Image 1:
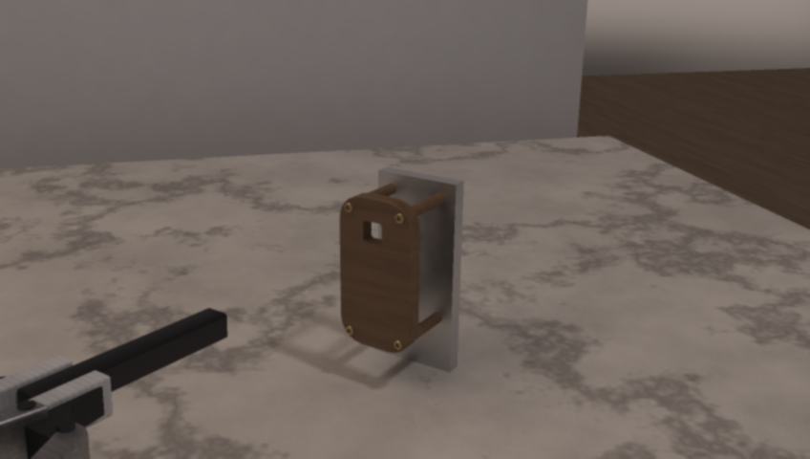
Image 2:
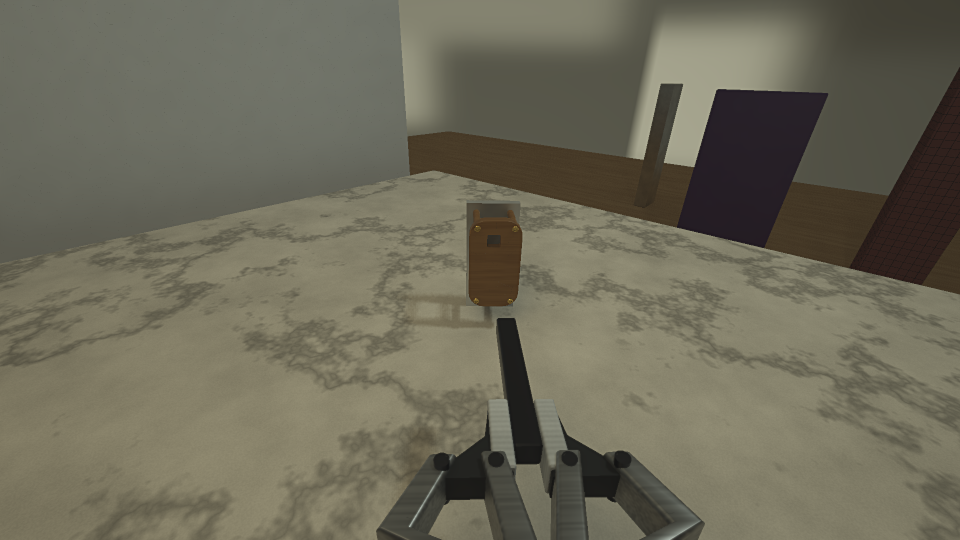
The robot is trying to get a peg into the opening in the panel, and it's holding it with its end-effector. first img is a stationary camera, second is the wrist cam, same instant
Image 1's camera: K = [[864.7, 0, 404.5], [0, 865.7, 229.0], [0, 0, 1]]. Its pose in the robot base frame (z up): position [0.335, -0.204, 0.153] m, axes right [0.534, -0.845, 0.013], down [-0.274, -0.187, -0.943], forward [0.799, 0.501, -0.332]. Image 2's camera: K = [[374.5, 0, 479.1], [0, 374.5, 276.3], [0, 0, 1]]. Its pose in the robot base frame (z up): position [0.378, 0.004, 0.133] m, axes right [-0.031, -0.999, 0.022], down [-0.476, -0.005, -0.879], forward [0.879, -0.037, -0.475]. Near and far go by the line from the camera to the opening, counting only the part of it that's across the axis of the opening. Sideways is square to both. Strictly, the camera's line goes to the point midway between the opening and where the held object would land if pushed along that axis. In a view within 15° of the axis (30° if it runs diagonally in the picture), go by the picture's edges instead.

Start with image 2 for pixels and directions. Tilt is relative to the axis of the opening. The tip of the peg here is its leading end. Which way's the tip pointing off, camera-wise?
Away from the camera.
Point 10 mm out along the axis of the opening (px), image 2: (495,247)
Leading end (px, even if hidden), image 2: (505,325)
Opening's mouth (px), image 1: (372,233)
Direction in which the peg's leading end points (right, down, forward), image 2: [-0.03, -0.44, 0.90]
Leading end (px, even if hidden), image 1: (218,322)
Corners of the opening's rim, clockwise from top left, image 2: (487,234), (501,234), (500,247), (486,247)
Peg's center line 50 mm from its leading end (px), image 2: (518,404)
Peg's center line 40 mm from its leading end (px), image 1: (121,365)
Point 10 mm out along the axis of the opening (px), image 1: (357,239)
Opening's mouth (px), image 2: (494,241)
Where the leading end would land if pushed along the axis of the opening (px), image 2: (493,248)
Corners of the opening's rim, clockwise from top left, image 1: (362,220), (381,224), (381,245), (362,241)
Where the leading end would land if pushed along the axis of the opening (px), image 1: (371,244)
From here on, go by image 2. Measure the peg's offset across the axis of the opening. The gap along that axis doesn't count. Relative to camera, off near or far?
Far
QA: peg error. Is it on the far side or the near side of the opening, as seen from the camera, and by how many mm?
Far side, 5 mm
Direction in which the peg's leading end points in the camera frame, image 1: [0.53, -0.23, 0.81]
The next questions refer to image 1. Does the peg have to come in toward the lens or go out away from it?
in
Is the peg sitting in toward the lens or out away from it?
out
